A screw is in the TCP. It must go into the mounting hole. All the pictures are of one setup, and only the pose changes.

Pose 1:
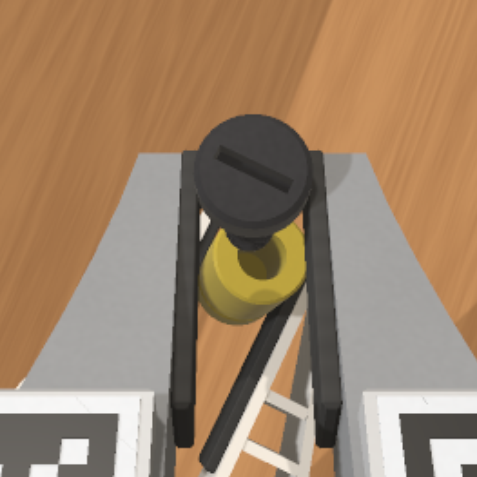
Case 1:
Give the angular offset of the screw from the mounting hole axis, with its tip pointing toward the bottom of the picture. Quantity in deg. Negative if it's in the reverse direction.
0

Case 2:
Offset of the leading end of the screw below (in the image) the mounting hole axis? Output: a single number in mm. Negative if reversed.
-1.4

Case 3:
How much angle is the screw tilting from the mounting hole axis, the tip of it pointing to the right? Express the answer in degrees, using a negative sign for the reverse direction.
8

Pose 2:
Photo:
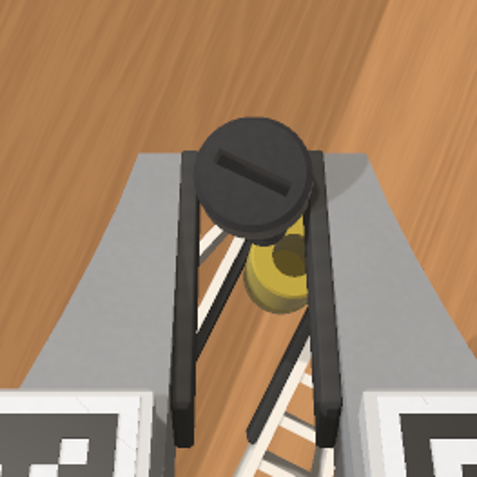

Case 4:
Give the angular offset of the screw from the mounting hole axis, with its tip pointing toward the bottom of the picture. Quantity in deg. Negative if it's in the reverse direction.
0

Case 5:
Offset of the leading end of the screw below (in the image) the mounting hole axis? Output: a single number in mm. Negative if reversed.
0.6

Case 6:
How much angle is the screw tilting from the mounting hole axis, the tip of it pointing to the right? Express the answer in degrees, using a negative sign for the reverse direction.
7

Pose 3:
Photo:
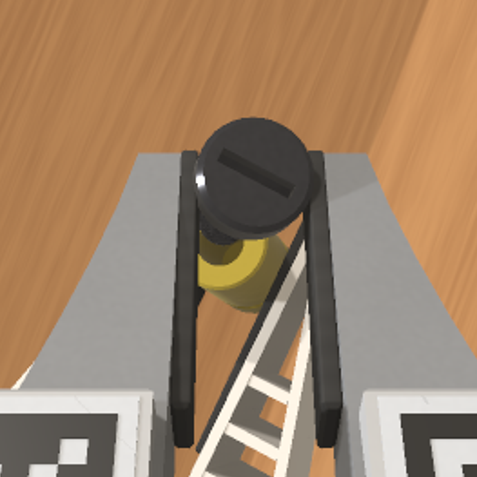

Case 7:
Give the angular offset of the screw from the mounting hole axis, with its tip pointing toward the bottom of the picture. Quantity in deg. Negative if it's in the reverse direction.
-3

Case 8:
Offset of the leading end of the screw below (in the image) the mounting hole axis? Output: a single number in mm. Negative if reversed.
0.3

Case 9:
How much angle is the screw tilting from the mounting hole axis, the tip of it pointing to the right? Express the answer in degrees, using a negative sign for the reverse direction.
-21

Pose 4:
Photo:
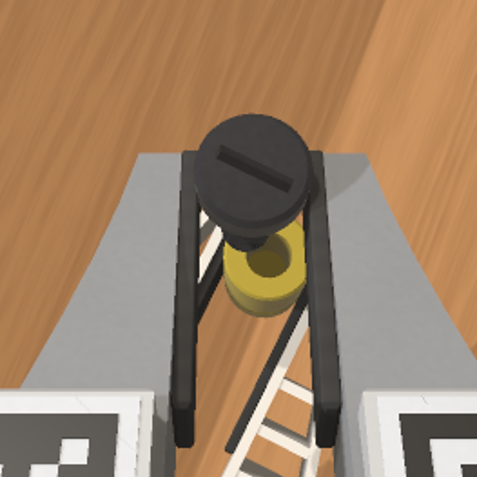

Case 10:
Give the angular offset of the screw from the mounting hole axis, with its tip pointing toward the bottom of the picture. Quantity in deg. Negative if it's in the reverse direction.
2

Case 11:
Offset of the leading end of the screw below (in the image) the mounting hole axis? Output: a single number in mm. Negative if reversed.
0.3

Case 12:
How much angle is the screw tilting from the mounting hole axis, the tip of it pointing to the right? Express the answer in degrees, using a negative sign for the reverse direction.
-1

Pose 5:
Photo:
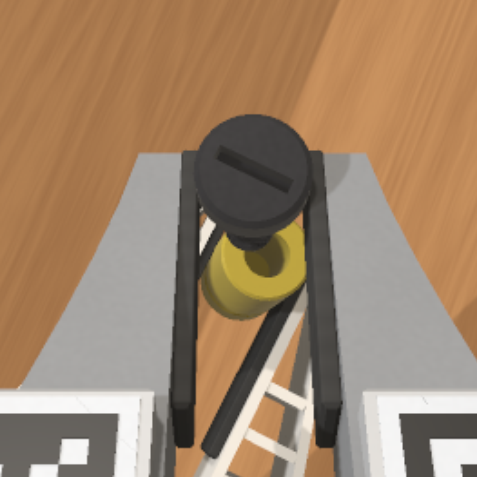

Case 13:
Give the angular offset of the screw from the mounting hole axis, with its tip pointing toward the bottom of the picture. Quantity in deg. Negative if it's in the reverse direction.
0

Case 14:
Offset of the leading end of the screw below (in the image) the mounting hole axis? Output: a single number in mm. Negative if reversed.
0.2

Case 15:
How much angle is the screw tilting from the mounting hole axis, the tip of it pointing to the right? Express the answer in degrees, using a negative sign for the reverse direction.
9

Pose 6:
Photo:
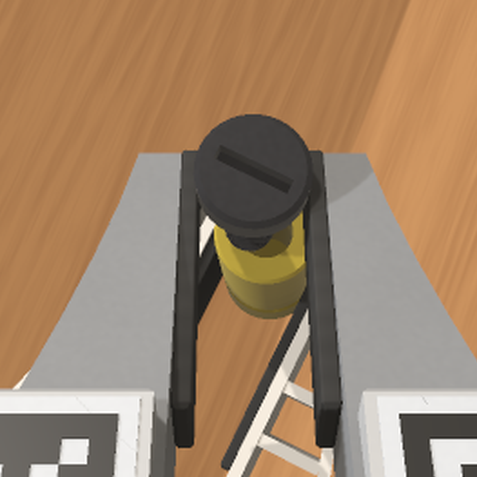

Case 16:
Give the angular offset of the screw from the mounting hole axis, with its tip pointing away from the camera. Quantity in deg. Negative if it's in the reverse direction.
4

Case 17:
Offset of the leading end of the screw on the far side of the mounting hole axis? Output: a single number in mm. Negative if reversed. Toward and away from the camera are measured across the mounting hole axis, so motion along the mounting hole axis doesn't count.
0.4

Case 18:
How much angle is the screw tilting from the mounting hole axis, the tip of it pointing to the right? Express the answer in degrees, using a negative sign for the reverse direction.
-3

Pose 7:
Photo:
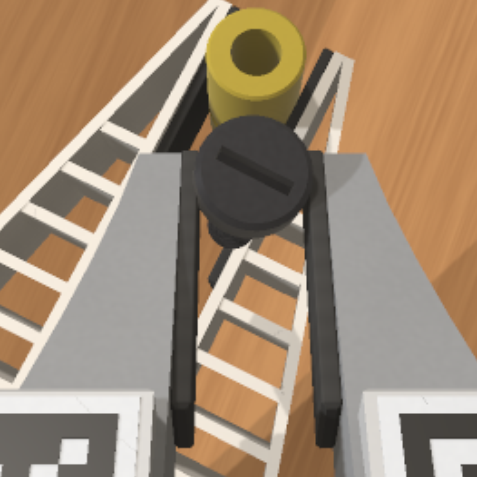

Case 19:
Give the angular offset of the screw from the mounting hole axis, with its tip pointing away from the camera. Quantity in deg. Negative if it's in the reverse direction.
2

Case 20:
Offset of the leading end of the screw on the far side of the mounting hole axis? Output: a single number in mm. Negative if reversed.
-22.8

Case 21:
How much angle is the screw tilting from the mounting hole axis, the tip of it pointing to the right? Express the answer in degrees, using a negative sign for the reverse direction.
-5

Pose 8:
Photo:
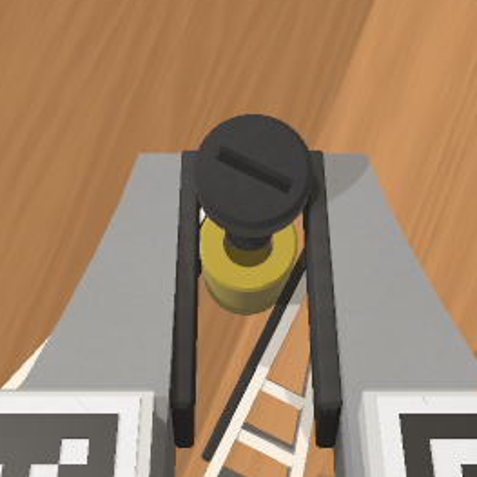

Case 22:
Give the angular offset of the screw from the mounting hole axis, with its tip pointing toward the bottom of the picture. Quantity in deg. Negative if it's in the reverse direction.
0

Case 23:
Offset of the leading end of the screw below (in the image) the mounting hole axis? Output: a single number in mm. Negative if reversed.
0.0

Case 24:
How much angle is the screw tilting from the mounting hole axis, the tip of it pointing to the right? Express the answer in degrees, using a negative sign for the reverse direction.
0
